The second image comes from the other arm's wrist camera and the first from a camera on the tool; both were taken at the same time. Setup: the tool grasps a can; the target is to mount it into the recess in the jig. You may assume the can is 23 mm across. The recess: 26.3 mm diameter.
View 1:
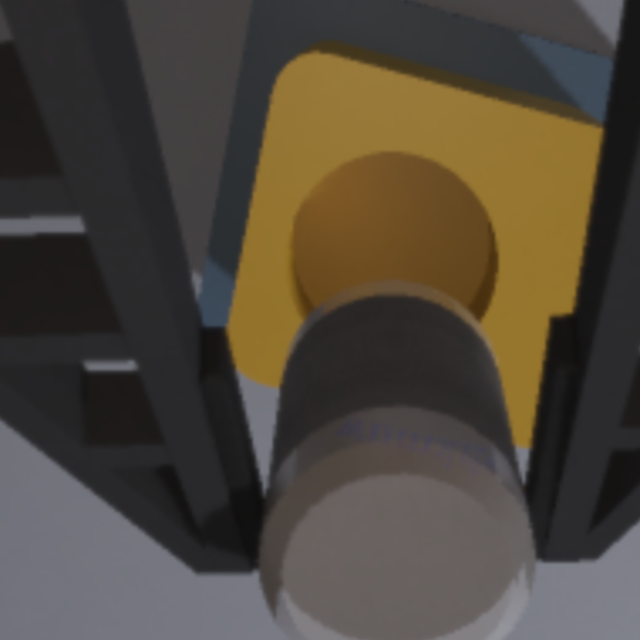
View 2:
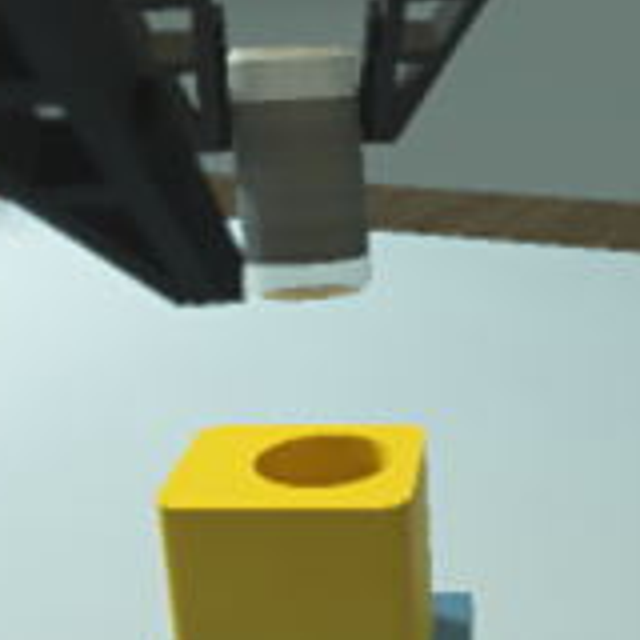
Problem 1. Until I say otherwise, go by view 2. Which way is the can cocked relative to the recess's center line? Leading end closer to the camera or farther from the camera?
Closer
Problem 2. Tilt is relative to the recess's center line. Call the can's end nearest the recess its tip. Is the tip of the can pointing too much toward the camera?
Yes
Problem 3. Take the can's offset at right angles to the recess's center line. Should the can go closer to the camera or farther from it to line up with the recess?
Closer
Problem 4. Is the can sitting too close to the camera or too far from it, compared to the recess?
Too far
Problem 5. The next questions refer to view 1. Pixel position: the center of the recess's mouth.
(392, 265)
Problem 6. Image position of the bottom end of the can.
(390, 381)
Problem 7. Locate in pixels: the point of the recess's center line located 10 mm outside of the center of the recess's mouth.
(392, 280)
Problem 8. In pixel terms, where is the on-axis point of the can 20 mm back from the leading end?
(393, 459)
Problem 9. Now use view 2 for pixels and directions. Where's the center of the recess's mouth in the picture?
(323, 459)
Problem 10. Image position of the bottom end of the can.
(310, 292)
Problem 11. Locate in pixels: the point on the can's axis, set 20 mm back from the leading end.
(301, 183)
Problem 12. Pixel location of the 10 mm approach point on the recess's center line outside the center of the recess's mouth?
(319, 410)
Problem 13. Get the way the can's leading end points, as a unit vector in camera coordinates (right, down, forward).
[0.05, 0.96, 0.26]
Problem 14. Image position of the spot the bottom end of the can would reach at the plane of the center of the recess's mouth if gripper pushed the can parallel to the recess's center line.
(322, 445)
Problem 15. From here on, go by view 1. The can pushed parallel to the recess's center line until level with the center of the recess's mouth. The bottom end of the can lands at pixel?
(388, 321)
